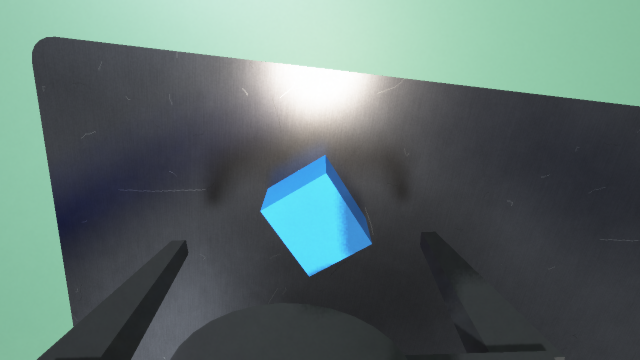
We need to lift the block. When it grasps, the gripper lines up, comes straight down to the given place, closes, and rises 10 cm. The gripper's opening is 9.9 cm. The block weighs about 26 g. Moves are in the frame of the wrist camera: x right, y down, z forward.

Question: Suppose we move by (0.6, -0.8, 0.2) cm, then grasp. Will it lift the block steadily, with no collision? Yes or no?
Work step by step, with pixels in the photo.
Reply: Open fingertips: (202, 226) and (433, 218)
Their height above the table: 1.9 cm
Way in: clear.
The fingers overlap it by 0.5 cm from their tips.
Width at the pads: 3.9 cm
Once gripped, the pads press on it about 20° from head-on.
Weight: about 26 g
Center of mass: (317, 214), 0.0 cm horizontally from the middle of where it's gripped
The pads can hold that.
Answer: Yes

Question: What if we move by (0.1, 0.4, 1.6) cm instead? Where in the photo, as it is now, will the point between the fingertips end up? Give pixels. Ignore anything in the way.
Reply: (306, 244)

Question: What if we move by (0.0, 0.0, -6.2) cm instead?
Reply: (292, 281)

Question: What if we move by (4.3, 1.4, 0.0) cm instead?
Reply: (404, 275)

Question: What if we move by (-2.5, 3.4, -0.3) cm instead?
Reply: (242, 324)
